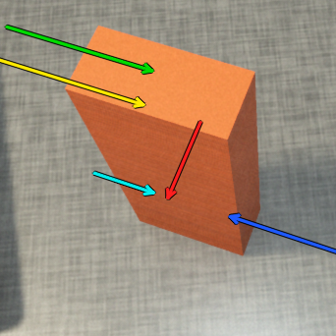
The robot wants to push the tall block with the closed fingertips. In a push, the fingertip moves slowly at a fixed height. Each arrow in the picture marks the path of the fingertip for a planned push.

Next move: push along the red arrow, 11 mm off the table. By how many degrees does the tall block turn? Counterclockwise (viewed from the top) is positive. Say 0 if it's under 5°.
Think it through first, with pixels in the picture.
The push goes from (200, 122) to (168, 197).
In the picture, it goes mostly down.
The center of mass is at (184, 162). Projected to the push's height, it's at (197, 205).
The push's line passes left of the center of mass.
Pushing down, left of the center of mass, turns it counterclockwise.
Answer: 42
